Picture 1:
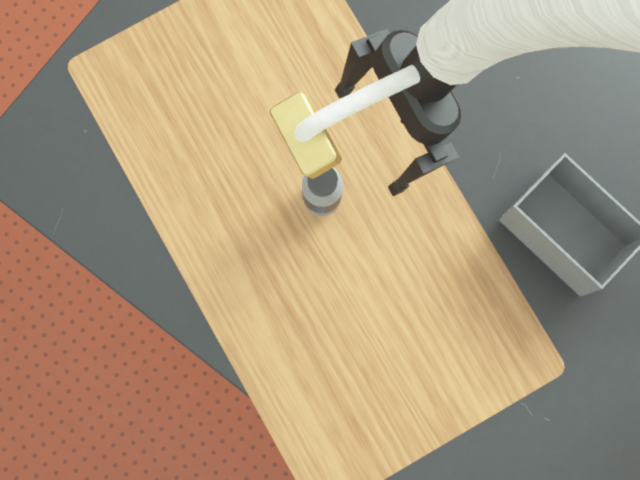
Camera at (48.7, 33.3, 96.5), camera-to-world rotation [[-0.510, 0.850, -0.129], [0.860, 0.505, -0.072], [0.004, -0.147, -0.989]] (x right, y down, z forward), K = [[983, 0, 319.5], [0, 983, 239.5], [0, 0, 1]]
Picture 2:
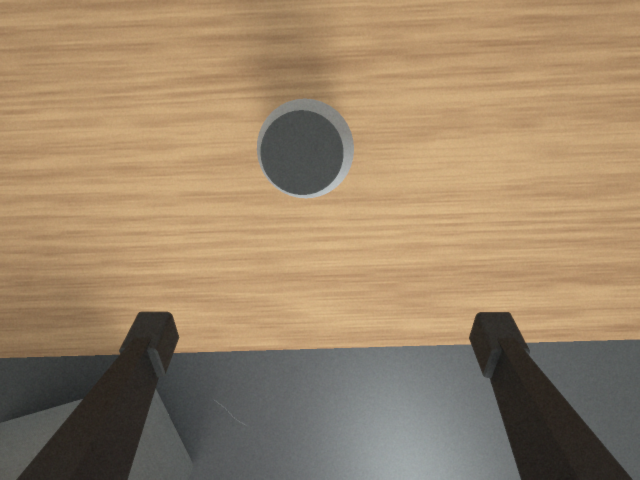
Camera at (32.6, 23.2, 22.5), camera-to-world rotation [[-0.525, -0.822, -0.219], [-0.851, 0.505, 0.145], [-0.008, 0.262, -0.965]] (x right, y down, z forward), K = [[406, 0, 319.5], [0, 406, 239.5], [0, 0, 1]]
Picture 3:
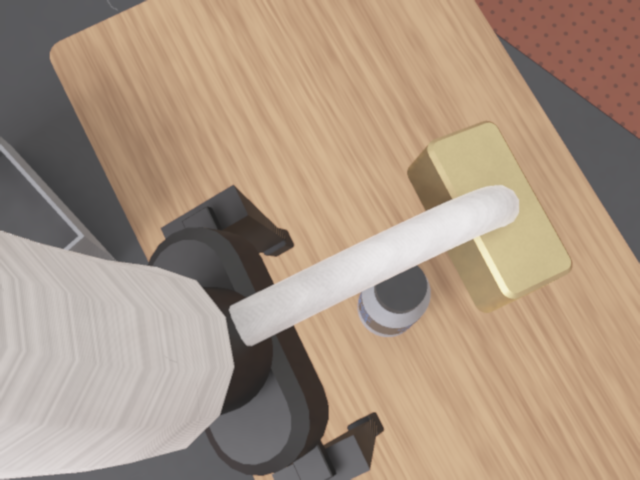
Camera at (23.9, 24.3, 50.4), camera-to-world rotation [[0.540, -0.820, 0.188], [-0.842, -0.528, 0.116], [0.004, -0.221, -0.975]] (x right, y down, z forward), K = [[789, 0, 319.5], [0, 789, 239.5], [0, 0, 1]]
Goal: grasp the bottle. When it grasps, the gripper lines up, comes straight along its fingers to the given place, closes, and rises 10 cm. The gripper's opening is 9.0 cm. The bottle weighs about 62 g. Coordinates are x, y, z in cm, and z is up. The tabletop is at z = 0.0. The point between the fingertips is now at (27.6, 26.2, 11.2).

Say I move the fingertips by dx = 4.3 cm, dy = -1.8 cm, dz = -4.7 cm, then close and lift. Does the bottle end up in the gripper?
Yes.

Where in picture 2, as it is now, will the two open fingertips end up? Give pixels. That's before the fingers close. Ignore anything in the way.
(189, 161) and (421, 160)

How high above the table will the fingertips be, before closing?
6.5 cm
